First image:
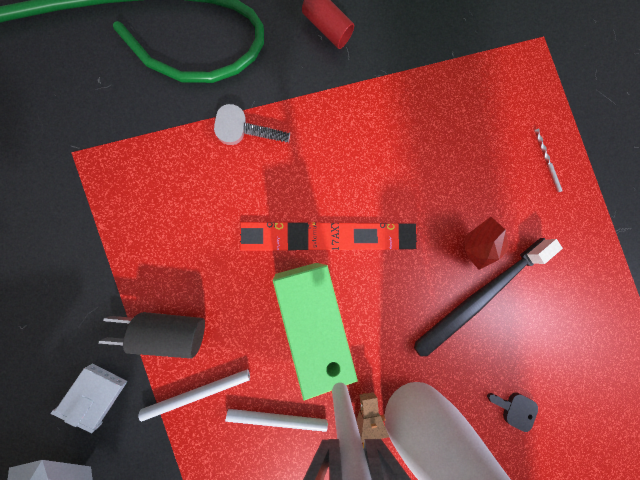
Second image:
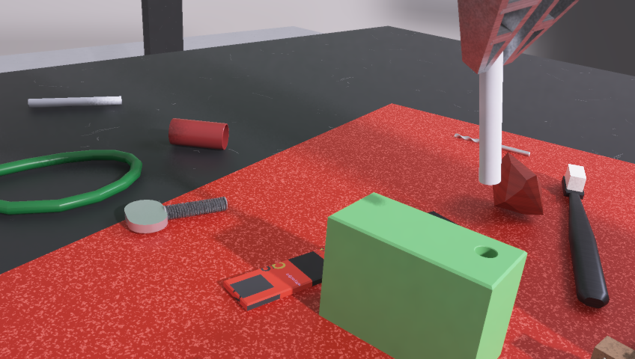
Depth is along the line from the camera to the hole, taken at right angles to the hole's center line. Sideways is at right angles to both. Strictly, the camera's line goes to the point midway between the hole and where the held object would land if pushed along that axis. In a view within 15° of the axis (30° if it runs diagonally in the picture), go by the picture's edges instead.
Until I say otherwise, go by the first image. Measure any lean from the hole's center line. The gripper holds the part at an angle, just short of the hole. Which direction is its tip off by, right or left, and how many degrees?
Right, 5 degrees

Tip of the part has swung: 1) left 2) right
2

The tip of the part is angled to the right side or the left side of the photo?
It is angled to the right side.

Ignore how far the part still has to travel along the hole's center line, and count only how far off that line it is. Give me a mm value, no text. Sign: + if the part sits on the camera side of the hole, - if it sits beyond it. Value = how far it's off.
4

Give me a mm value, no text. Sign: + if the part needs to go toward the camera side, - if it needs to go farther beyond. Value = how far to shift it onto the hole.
-4

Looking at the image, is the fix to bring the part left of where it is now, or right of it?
The fix is to bring it right.

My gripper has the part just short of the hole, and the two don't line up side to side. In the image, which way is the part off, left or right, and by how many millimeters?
Left, 1 mm

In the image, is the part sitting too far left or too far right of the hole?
Left

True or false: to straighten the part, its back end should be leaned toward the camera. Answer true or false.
false
